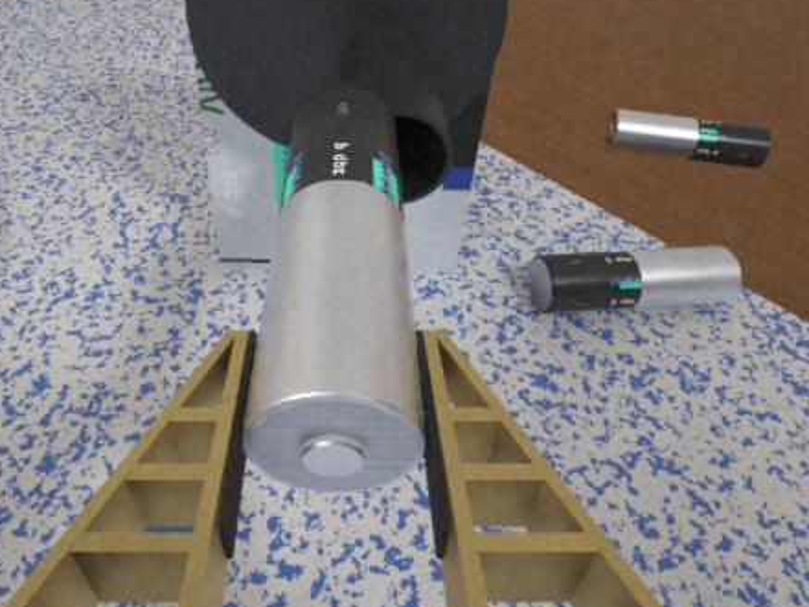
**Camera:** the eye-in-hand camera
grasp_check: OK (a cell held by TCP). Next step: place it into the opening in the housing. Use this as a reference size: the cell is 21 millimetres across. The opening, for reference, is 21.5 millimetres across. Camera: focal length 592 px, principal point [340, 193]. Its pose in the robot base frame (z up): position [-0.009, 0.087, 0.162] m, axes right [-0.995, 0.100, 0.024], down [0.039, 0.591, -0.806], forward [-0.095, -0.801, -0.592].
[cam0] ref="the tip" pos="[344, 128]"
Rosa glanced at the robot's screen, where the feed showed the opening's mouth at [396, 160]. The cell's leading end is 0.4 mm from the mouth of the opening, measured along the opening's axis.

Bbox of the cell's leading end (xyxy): [294, 82, 395, 169]
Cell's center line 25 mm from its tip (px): [341, 203]
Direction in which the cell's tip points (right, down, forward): [0.02, -0.61, 0.80]
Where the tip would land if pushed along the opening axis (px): [344, 127]
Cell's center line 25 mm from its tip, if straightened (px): [345, 201]
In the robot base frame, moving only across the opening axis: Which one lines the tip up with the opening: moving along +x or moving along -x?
-x
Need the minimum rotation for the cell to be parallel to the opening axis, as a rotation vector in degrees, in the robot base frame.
[1, 0, 1]
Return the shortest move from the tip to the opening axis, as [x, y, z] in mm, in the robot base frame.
[-11.5, 1.1, -7.8]
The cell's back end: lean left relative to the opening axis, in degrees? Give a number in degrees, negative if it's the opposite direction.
1
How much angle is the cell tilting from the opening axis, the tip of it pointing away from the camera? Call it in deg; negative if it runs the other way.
-1
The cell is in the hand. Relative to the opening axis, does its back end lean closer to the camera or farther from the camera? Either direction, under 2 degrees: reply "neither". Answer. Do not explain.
neither
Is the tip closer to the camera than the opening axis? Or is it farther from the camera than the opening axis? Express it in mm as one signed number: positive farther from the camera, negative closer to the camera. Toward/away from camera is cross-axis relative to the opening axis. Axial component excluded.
-9.1
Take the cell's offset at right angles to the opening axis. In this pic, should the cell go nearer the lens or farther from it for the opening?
Farther
